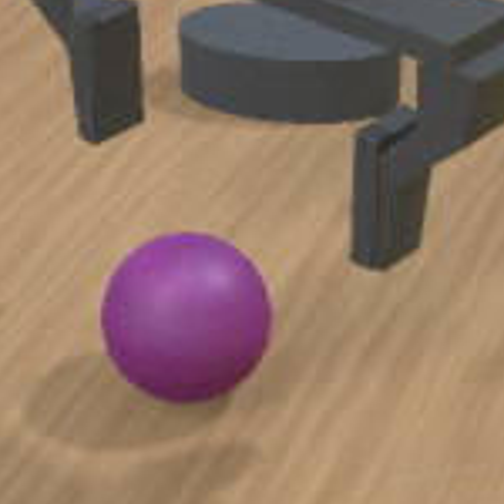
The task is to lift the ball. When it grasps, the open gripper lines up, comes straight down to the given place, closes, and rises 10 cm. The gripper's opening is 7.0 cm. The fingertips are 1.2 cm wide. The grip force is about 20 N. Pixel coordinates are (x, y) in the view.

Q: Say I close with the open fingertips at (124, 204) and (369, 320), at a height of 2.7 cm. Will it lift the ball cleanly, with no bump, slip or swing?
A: No
